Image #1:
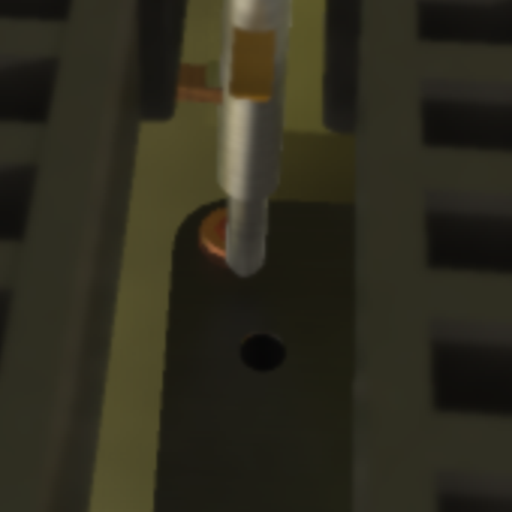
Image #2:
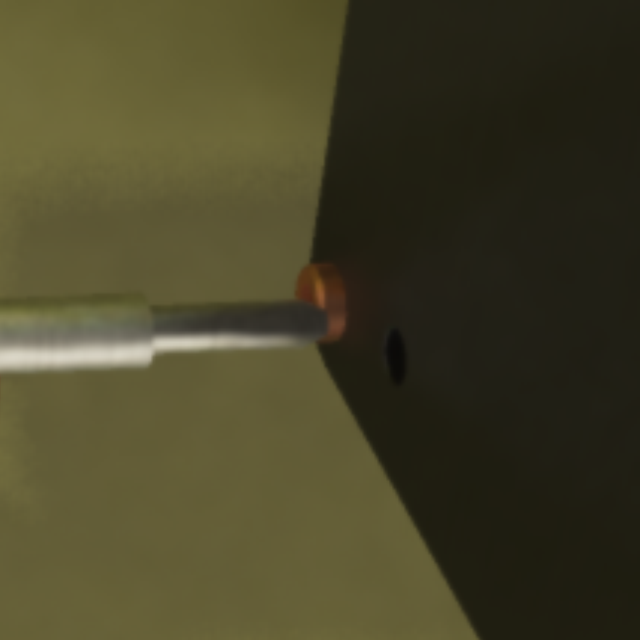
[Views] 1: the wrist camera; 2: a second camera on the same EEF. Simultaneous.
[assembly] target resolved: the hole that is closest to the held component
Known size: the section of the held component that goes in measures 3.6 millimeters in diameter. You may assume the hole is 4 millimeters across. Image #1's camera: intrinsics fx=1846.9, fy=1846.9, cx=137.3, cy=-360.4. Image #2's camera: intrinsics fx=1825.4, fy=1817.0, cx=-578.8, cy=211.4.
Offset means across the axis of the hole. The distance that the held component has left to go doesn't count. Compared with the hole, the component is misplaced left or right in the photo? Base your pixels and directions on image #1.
Left
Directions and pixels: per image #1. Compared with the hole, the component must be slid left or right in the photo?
Right
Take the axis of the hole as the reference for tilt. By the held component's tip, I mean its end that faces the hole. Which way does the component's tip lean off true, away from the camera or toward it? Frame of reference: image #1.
Away
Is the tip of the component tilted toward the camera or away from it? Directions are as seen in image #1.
away
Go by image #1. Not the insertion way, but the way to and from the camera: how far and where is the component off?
7.3 mm too far from the camera
